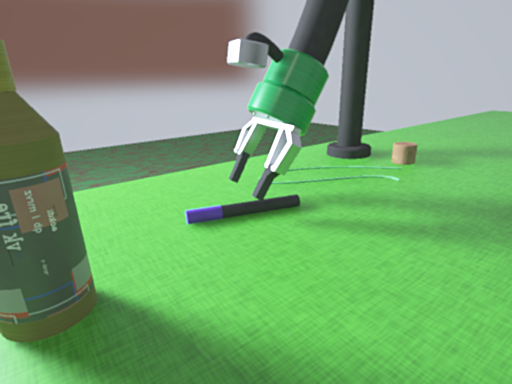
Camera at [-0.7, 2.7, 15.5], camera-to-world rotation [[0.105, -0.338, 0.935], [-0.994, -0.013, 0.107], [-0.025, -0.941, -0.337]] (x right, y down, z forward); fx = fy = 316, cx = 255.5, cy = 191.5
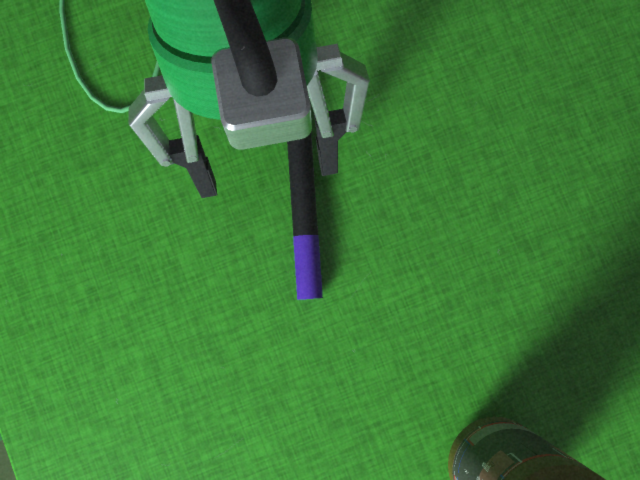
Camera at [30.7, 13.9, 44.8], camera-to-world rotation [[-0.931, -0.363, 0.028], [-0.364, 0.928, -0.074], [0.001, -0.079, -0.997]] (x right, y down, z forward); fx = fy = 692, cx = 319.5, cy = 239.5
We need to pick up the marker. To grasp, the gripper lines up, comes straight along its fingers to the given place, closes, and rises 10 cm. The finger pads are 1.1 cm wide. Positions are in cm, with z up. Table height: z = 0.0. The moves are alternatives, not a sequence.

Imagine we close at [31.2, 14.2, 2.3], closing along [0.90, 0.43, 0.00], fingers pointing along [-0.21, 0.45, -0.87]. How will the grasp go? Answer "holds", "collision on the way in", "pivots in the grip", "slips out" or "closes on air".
closes on air

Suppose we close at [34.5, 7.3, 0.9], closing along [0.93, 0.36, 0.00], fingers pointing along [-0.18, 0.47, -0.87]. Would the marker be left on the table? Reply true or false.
false

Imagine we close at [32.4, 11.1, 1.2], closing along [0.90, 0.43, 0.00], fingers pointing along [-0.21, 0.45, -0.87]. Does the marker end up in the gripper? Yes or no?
Yes

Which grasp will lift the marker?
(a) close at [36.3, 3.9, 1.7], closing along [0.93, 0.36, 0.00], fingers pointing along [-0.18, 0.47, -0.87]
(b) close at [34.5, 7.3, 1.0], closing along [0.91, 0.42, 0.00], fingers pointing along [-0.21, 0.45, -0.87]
(b)
